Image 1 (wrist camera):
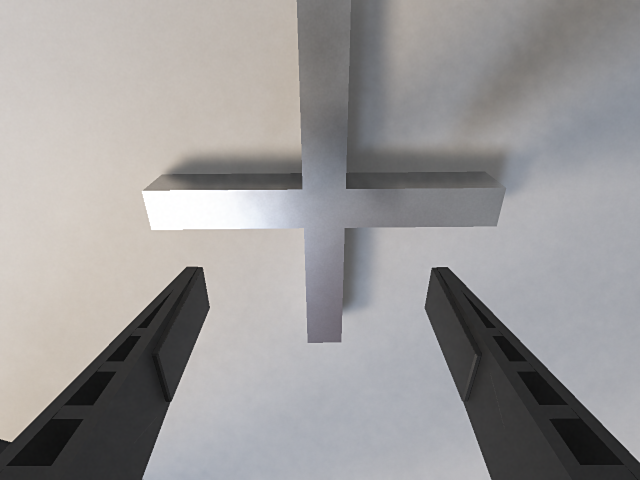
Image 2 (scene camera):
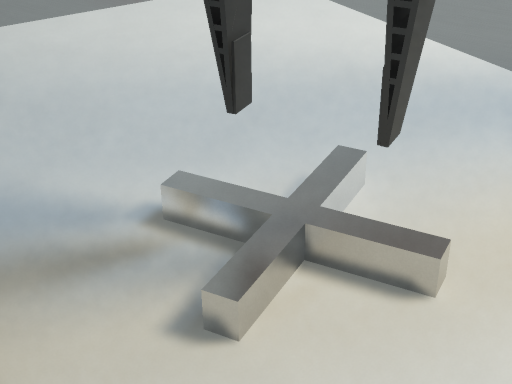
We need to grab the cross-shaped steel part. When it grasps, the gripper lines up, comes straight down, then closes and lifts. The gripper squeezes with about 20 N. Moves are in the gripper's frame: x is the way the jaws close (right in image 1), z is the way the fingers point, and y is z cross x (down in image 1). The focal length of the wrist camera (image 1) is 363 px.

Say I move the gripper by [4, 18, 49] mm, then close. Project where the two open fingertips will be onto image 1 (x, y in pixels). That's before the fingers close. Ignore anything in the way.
[250, 255] and [400, 255]

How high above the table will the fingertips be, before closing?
12 mm

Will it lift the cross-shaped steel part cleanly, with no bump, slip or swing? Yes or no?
Yes
